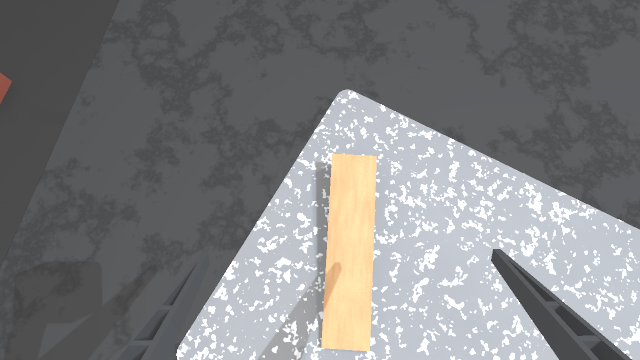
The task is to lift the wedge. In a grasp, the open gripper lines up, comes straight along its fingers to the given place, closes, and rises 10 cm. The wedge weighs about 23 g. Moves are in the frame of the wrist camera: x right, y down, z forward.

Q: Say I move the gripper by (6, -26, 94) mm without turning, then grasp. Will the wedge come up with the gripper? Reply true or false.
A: false

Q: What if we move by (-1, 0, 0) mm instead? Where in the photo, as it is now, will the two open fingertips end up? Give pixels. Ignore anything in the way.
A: (205, 257) and (488, 254)

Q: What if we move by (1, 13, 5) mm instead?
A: (215, 292) and (488, 289)

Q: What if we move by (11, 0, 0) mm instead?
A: (239, 257) and (522, 254)

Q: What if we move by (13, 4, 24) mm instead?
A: (258, 256) and (497, 253)
